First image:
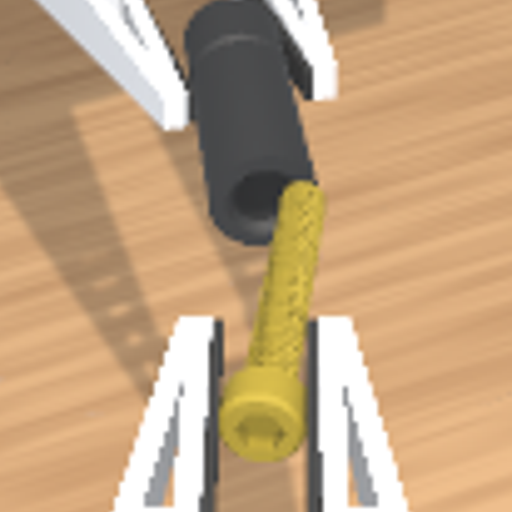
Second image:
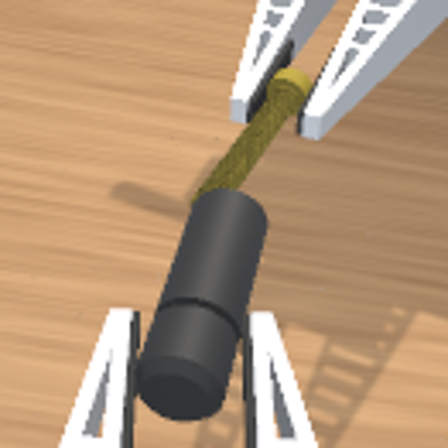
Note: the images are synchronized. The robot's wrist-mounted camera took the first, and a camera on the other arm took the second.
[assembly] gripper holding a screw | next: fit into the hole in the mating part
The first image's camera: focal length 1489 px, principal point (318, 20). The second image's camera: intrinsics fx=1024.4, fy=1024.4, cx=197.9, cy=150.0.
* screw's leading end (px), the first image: (304, 199)
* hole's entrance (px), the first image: (264, 202)
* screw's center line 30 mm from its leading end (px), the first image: (268, 389)
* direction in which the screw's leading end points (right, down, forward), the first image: [0.10, -0.45, 0.89]
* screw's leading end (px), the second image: (203, 210)
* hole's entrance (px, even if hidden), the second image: (229, 219)
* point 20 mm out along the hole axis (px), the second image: (252, 143)
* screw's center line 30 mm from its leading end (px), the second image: (282, 102)
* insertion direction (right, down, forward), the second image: [-0.21, 0.59, -0.78]
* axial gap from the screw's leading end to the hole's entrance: 0.7 mm
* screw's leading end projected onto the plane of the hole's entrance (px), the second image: (202, 213)
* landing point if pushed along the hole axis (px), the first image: (303, 195)

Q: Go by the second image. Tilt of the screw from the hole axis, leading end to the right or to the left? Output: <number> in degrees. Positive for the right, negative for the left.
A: -14

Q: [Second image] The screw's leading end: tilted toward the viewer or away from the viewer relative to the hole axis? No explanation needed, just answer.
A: away

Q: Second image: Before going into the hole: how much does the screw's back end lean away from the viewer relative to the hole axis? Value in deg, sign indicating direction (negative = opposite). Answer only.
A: -7
